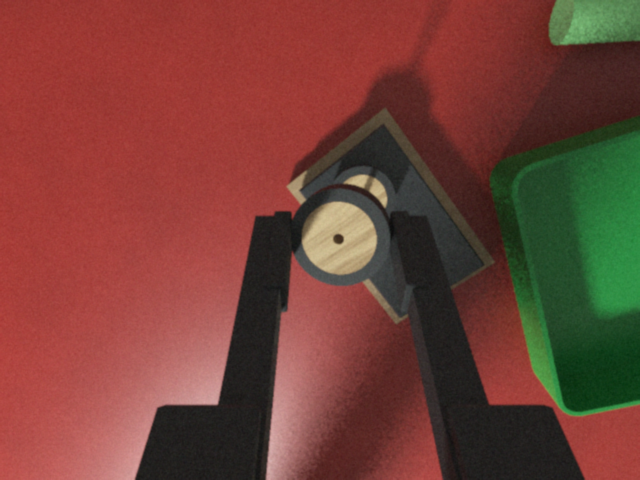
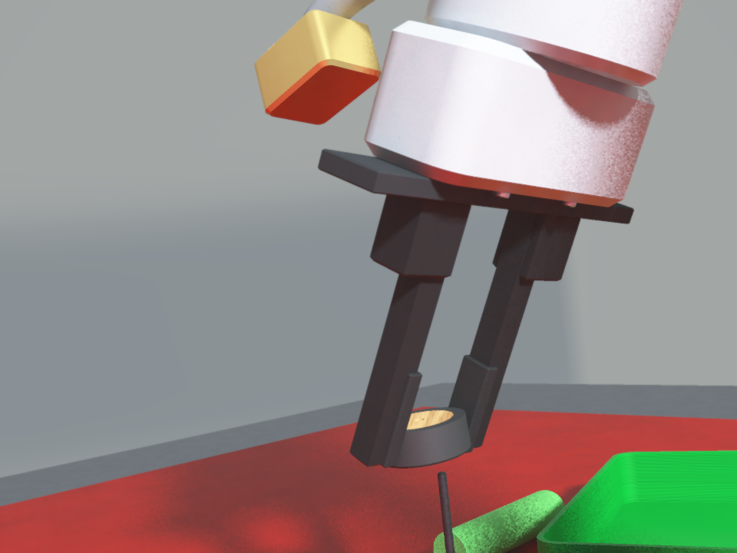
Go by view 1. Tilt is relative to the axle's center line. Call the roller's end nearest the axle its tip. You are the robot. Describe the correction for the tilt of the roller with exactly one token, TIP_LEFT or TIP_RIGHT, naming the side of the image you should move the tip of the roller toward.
TIP_LEFT

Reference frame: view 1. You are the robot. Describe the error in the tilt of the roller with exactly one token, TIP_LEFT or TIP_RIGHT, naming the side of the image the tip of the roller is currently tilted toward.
TIP_RIGHT

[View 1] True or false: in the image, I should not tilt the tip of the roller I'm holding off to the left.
False

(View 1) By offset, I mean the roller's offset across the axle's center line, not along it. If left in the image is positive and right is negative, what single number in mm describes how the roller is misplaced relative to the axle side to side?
+7.0 mm

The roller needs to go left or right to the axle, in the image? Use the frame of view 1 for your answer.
Right
